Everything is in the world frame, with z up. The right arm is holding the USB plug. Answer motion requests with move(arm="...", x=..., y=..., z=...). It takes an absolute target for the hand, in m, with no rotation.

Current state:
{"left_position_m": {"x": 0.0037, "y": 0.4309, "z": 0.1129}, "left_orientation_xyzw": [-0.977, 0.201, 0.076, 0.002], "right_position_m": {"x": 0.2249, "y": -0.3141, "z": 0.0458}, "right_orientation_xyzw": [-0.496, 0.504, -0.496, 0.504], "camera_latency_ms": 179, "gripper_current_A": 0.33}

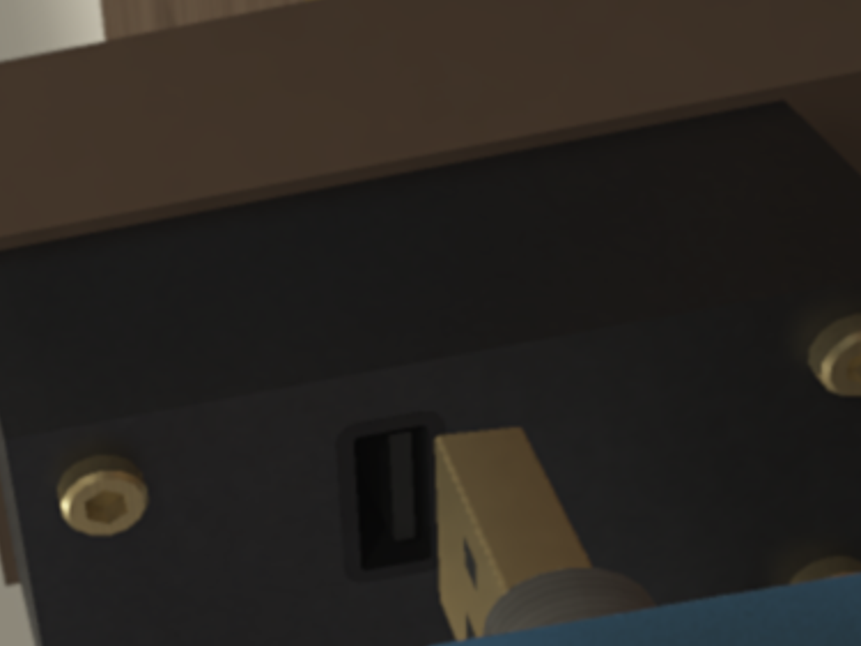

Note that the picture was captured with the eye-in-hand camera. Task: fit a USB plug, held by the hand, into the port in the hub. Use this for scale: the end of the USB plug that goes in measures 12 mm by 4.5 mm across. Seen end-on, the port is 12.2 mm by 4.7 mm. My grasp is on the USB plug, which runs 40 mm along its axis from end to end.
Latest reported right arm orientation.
[-0.496, 0.504, -0.496, 0.504]
